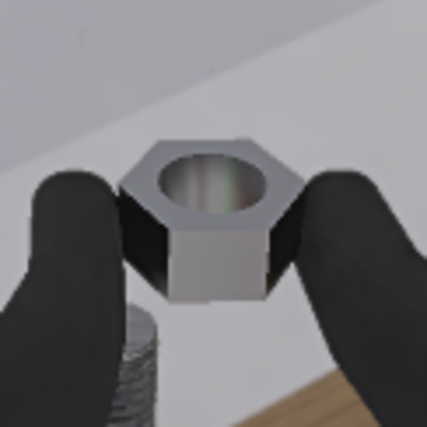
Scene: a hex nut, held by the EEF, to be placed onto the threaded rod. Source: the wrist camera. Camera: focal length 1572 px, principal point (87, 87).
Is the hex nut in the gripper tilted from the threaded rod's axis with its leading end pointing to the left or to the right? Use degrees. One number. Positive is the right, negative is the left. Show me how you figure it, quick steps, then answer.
Leading end at (208, 254)
10 mm back along its center line: (214, 147)
If it were straight, that would be at (214, 147)
The difference has a component of 0.0 px to the right
At about 13.17 px/mm, that's 0.0 / 13.17 = 0.0 mm
Its back end leans asin(0.0 / 10) = 0° that way
=> 0
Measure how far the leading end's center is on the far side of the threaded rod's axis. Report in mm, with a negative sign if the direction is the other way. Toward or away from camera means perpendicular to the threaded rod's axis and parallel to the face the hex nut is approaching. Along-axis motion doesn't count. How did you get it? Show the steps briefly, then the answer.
Leading end at (208, 254), threaded rod at (111, 327)
Gap along the axis ≈ 7.9 mm
Pushed straight on, it lands at (203, 333)
Its miss has a component of 1.6 px nearer to the camera
Scale that way ≈ 7.66 px/mm
Offset = 1.6 / 7.66 = 0.2 mm
=> -0.2
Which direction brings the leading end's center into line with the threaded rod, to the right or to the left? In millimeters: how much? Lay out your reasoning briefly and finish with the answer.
Leading end at (208, 254), threaded rod at (111, 327)
Gap along the axis ≈ 7.9 mm
Pushed straight on, it lands at (203, 333)
Its miss has a component of 92.5 px to the right
Scale that way ≈ 12.22 px/mm
Offset = 92.5 / 12.22 = 7.6 mm
=> Left, 7.6 mm
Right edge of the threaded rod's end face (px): (158, 329)
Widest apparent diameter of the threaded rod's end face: 93 px
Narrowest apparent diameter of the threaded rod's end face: 58 px
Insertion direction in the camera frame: [-0.01, 0.87, 0.49]
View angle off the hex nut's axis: 54°
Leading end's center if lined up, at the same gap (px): (113, 248)
